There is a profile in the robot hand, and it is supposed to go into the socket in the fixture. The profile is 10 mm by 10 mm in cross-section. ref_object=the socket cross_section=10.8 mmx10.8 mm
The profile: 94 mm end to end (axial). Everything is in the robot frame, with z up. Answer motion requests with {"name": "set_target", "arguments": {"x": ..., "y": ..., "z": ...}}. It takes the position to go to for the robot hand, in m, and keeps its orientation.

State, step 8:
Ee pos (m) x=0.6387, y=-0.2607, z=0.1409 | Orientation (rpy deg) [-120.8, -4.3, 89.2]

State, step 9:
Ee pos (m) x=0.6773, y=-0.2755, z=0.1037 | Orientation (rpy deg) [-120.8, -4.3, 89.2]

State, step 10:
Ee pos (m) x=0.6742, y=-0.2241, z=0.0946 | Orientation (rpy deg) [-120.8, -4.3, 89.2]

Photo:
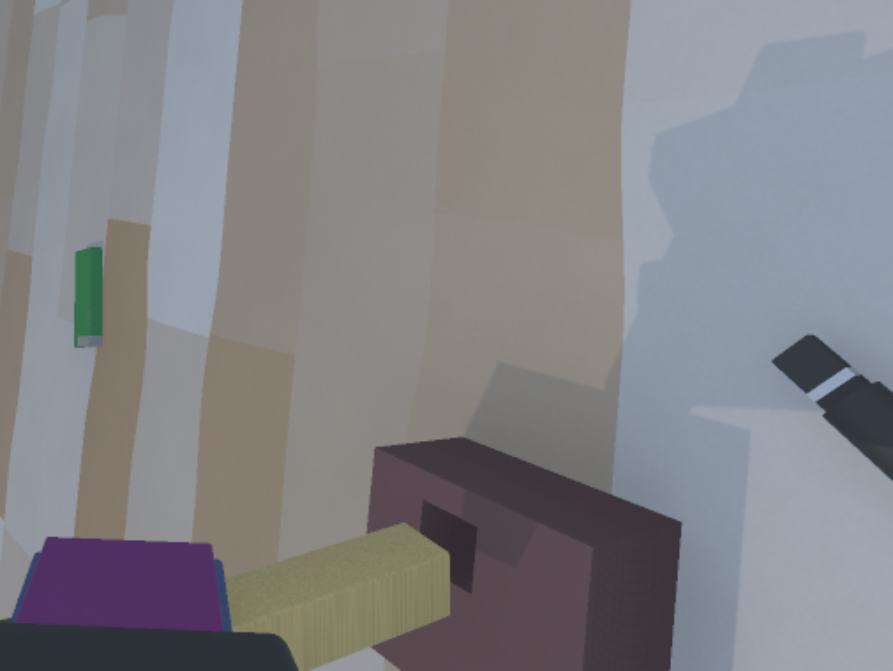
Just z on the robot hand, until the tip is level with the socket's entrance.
{"name": "set_target", "arguments": {"x": 0.6742, "y": -0.2241, "z": 0.0836}}

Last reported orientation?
[-120.8, -4.3, 89.2]

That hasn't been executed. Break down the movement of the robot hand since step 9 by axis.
x=-0.0031, y=0.0514, z=-0.0091
